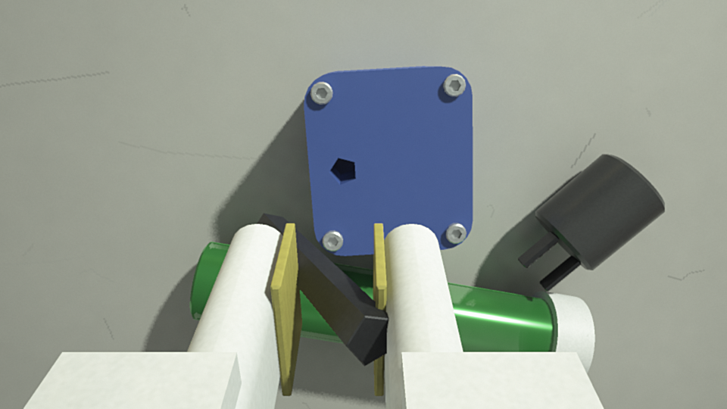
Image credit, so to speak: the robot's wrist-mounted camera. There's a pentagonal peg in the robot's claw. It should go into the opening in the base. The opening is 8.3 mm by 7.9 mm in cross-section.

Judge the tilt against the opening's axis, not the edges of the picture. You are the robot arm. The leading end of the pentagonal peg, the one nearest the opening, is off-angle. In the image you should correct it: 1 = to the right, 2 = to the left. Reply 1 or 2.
1

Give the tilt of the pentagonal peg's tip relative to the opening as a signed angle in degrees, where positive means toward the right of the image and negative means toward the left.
-23°

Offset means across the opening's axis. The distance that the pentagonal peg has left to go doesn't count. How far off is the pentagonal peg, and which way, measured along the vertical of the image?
7 mm toward the bottom

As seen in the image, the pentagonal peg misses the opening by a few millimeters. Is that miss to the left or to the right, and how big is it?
To the left, 17 mm
